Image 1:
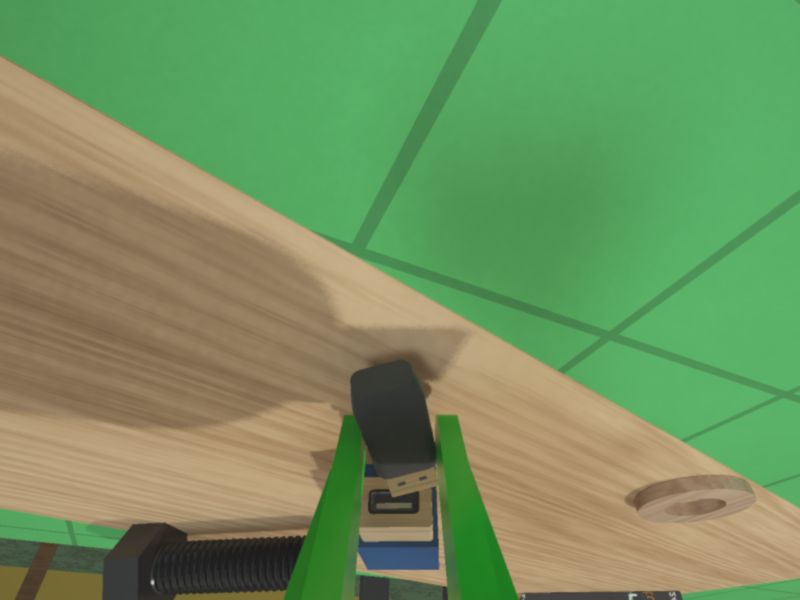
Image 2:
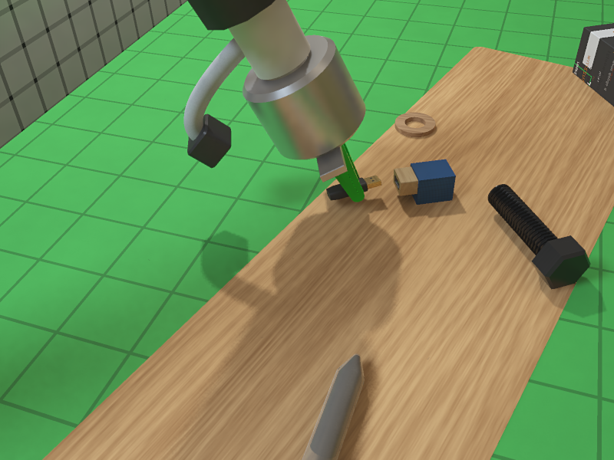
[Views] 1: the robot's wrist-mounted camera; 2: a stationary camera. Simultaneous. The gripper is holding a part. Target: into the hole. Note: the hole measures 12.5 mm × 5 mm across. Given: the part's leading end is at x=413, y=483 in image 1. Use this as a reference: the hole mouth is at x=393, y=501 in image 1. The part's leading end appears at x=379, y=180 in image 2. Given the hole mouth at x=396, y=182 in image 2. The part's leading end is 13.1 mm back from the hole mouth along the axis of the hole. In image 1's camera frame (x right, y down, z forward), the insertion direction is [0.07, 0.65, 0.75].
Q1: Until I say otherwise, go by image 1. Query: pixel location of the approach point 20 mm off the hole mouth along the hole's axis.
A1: x=387, y=474

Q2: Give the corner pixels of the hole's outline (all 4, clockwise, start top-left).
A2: x=371, y=492, x=416, y=491, x=416, y=510, x=370, y=511

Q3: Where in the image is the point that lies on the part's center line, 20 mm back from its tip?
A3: x=401, y=441

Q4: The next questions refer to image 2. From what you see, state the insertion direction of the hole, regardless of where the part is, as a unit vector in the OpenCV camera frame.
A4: [0.99, -0.13, 0.10]

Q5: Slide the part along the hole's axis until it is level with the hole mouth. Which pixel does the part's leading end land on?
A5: x=394, y=178

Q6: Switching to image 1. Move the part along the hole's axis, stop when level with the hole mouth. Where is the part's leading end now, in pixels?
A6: x=415, y=500

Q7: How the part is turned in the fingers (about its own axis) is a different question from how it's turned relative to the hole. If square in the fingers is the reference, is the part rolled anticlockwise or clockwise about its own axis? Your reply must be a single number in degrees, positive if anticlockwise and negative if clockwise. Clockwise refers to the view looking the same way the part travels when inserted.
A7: 10.6

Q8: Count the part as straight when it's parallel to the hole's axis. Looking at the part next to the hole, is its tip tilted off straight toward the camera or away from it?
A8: Its tip is tilted off toward the camera.

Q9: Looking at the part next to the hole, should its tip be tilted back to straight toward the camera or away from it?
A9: Its tip should be tilted back away from the camera.

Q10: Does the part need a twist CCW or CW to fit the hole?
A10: It needs an 11.9° twist CW.

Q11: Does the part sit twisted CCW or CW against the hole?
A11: It sits twisted 11.9° CCW.

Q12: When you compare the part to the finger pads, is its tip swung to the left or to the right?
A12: right

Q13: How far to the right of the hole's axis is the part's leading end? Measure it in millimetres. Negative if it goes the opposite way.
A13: 6.0

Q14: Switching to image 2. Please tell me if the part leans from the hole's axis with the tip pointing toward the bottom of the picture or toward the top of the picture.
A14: up
